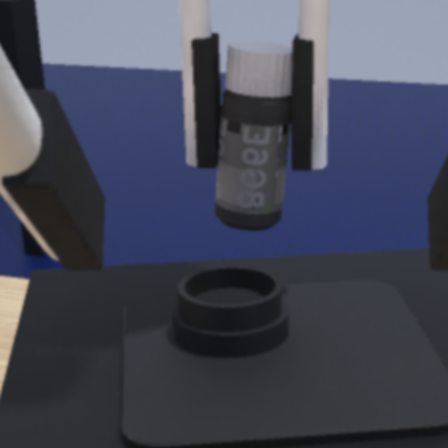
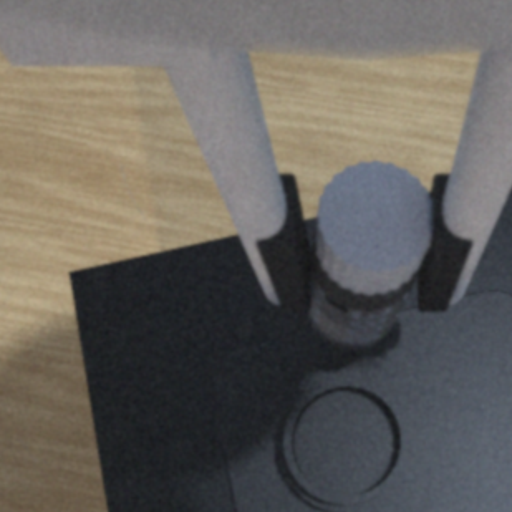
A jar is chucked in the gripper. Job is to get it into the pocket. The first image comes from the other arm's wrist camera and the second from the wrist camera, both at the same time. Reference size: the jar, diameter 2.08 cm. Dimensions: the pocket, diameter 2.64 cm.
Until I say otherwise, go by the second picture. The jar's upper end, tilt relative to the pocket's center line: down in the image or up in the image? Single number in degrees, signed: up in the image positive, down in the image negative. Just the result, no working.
0.9
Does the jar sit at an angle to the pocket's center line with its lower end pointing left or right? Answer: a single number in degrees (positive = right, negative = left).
-5.4
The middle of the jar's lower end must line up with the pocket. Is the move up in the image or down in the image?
down
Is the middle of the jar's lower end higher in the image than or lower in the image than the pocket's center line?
higher
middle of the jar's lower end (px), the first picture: [247, 221]
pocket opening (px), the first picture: [230, 285]
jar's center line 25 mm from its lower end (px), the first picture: [254, 142]
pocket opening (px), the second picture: [346, 440]
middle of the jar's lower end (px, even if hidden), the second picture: [352, 309]
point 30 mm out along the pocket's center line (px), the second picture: [342, 425]
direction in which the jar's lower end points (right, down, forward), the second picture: [-0.09, 0.22, 0.97]
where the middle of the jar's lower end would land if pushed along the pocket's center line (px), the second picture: [352, 319]
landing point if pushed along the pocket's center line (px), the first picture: [248, 247]
